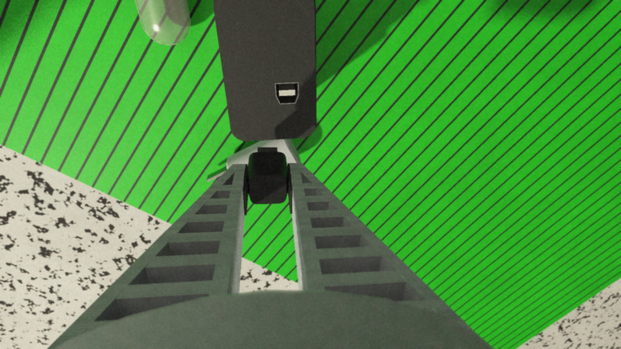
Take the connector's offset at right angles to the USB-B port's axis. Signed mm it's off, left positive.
10 mm
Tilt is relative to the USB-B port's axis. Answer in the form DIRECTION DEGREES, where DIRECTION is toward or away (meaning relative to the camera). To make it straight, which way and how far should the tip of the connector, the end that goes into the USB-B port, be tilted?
toward 5.3
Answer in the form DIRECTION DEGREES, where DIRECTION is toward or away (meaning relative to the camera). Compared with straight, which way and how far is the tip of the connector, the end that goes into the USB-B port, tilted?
away 5.3
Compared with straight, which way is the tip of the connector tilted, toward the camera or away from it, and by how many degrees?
Away from the camera, 5.3°
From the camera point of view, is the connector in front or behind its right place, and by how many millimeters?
Behind, 23 mm
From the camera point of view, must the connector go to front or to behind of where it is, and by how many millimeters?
To front, 23 mm
